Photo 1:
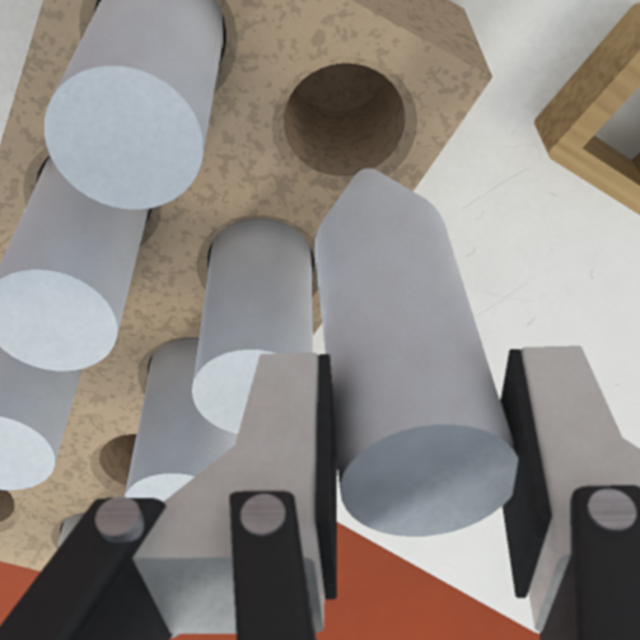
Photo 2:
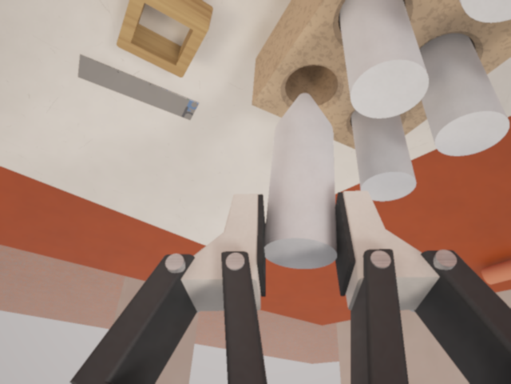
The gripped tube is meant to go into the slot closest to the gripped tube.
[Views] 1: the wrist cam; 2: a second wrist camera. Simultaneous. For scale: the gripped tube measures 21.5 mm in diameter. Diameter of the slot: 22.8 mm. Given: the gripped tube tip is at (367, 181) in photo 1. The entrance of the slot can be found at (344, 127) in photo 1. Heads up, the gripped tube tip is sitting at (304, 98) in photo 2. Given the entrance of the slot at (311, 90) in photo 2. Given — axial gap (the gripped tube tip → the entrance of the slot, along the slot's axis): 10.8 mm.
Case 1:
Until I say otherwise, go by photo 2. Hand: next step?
Swing the gripped tube's tail end 2.5° right, pivoting on its tip. Shift the gripped tube 3.0 mm right and 5.6 mm away from the camera. Then push it straight in.
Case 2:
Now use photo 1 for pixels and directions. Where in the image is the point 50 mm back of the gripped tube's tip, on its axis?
(408, 378)
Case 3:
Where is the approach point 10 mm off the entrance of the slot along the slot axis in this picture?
(347, 154)
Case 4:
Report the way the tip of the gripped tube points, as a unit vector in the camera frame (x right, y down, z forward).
[-0.06, -0.68, 0.73]
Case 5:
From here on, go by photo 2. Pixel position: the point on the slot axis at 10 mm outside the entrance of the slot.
(312, 106)
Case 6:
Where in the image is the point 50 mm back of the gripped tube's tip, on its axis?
(301, 203)
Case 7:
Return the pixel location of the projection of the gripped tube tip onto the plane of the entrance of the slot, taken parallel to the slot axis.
(304, 80)
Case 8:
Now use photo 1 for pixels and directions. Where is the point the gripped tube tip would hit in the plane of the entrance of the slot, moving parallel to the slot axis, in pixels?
(364, 151)
